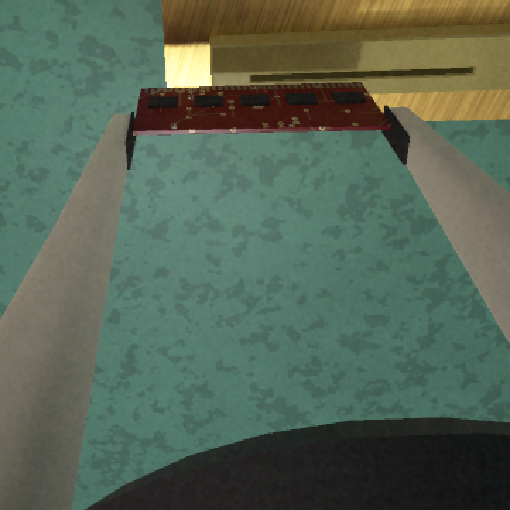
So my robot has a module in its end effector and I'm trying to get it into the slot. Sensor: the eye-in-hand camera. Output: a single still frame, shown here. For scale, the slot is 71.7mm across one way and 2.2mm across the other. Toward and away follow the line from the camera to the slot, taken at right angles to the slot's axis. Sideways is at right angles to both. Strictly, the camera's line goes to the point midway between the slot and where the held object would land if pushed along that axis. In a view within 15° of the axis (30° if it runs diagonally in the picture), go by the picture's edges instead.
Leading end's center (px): [249, 87]
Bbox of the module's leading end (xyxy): [145, 81, 356, 92]
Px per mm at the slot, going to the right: 3.2
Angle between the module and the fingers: 0°
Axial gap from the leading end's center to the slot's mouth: 5.6 mm
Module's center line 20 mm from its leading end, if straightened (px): [255, 113]
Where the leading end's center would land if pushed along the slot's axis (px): [247, 80]
